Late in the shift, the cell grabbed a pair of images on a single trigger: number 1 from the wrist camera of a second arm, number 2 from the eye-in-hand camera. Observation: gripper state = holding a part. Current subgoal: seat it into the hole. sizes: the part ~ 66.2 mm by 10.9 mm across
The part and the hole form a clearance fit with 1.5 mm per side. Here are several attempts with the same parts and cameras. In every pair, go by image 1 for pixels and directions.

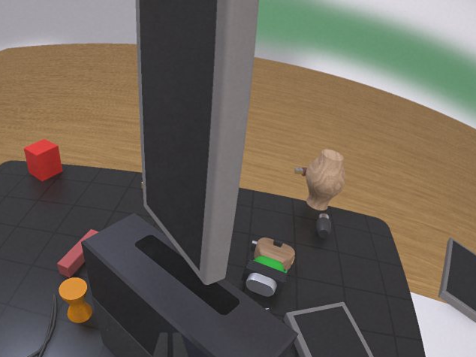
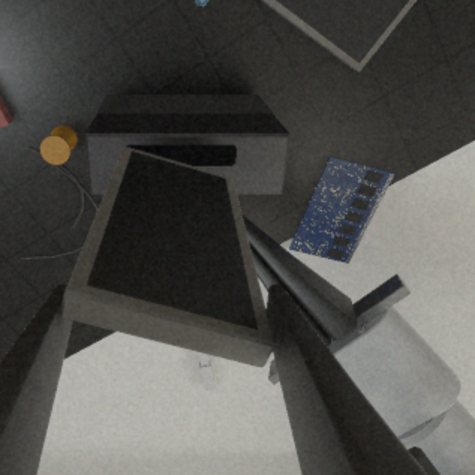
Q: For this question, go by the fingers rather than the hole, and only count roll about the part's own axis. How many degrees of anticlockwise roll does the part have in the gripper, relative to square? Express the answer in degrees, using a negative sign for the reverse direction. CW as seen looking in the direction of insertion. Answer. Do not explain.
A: -17
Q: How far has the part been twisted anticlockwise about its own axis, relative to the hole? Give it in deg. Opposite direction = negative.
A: -17

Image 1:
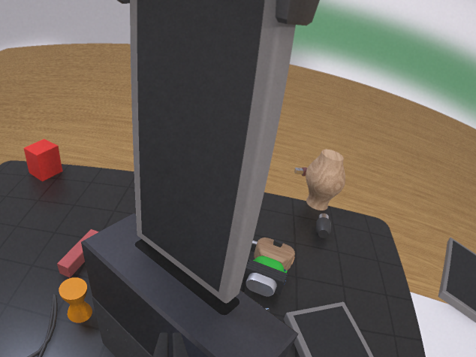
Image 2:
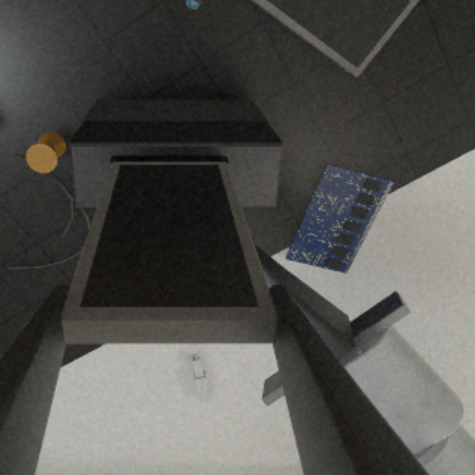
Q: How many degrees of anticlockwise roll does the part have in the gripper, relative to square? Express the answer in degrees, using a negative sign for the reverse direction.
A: 0
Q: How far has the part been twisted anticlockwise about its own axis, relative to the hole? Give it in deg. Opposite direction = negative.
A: 0

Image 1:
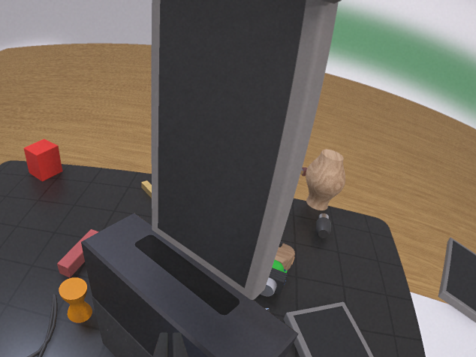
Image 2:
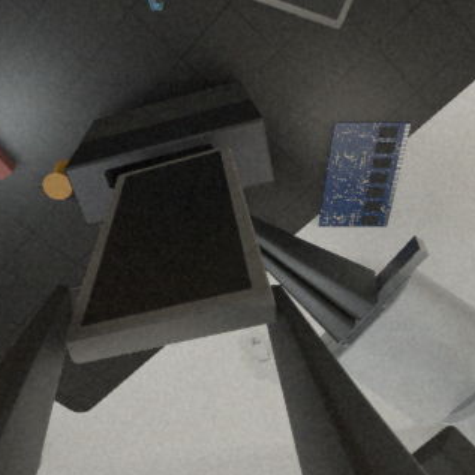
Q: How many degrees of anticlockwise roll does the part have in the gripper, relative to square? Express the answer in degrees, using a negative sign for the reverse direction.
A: +17
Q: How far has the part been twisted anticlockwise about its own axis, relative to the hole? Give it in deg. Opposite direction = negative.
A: +1
